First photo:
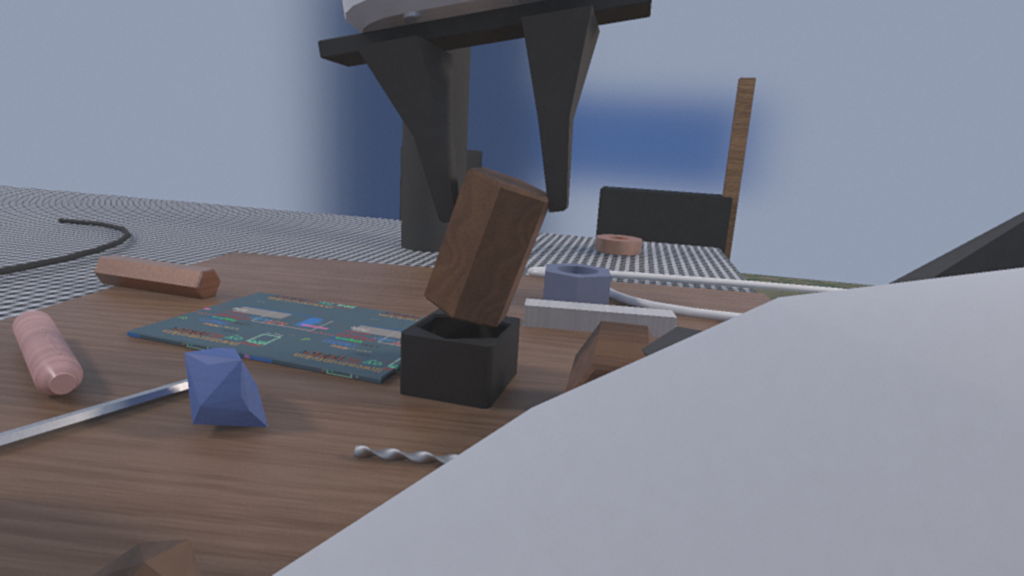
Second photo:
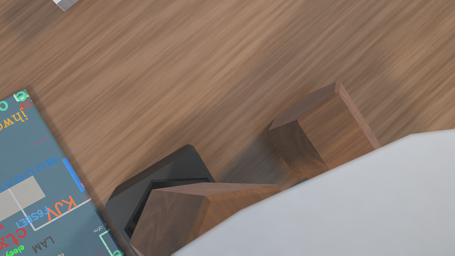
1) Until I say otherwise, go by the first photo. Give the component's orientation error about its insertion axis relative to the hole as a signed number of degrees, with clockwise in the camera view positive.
-4°
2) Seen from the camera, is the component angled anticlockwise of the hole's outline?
Yes
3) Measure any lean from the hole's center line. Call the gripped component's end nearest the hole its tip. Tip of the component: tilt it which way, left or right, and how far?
17° to the right
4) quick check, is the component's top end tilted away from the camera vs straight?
no
